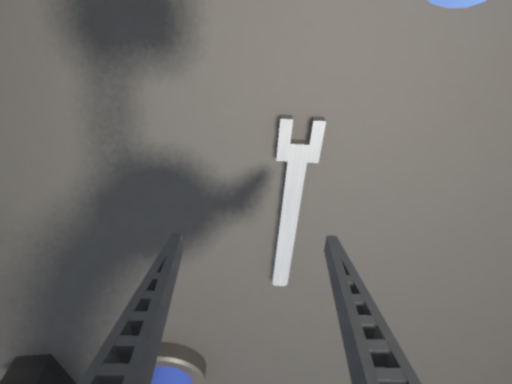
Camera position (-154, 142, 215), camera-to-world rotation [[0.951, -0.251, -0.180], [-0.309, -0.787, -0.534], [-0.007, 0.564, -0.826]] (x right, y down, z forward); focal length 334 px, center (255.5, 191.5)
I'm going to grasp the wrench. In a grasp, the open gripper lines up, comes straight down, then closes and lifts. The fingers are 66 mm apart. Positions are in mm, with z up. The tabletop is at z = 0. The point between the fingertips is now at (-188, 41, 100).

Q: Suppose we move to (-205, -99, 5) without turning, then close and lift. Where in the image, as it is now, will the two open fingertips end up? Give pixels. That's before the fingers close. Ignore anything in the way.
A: (250, 281) and (321, 282)

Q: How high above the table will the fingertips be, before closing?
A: 5 mm

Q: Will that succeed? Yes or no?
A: Yes

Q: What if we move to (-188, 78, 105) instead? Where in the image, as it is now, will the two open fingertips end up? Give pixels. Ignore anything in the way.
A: (140, 182) and (308, 185)

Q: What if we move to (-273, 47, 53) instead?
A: (67, 213) and (174, 215)
